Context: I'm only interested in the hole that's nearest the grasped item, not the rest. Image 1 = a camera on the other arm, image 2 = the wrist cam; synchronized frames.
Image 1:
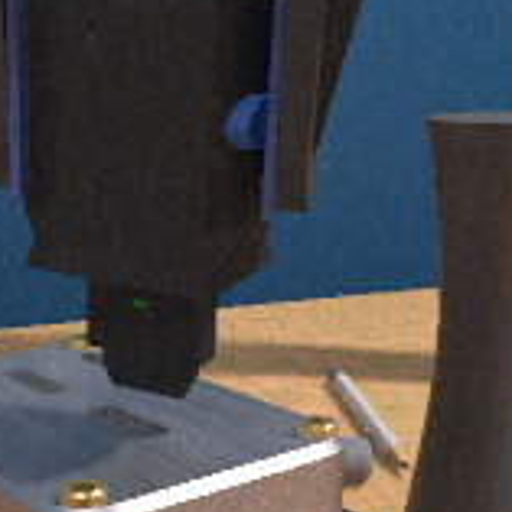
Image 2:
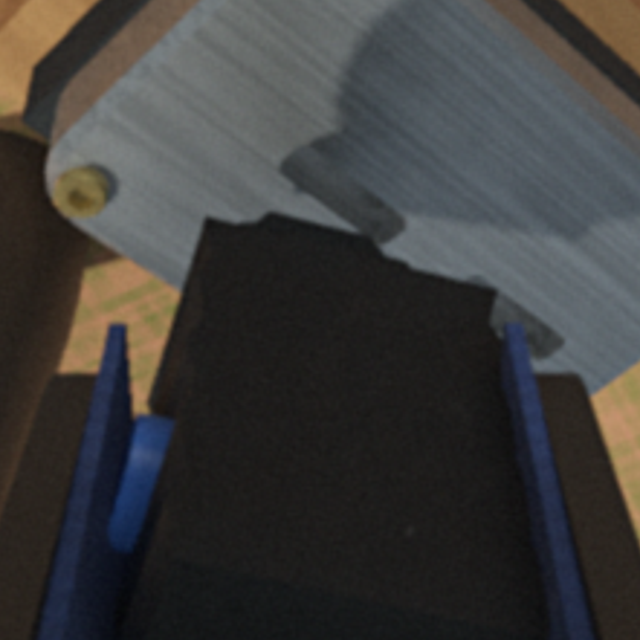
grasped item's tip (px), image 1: (149, 389)
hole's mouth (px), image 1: (127, 420)
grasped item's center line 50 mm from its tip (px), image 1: (158, 51)
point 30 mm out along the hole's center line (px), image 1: (118, 227)
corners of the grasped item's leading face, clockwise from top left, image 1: (111, 384), (118, 379), (187, 395), (180, 399)
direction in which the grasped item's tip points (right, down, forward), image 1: [-0.05, 0.91, 0.40]
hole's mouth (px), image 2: (344, 196)
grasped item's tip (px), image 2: (317, 231)
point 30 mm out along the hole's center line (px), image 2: (374, 388)
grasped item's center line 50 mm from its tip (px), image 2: (318, 601)
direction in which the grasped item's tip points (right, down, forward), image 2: [0.00, -0.45, 0.89]
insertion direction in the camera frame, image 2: [-0.08, -0.51, 0.86]
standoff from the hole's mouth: 4.9 mm
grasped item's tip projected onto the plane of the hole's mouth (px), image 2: (314, 204)
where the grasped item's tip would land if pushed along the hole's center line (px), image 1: (150, 419)
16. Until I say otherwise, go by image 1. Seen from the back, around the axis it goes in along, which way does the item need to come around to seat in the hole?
Clockwise
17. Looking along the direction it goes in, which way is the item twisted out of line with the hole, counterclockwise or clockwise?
It's twisted 27° counterclockwise out of line.
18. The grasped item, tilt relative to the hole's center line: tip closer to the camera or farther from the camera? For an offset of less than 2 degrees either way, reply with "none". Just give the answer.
farther
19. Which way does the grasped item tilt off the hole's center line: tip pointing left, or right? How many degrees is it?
left, 3 degrees
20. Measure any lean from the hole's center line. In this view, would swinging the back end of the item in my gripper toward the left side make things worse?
No
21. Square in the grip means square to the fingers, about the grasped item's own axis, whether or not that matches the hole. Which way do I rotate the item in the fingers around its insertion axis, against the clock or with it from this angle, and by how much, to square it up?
Against the clock, 17°
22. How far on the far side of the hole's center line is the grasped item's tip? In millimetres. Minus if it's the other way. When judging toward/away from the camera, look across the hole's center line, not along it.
+0.2
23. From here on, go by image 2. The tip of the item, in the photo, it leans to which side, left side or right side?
right
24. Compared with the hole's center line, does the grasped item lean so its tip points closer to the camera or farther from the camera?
farther
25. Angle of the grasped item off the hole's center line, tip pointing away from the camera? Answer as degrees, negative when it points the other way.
+5
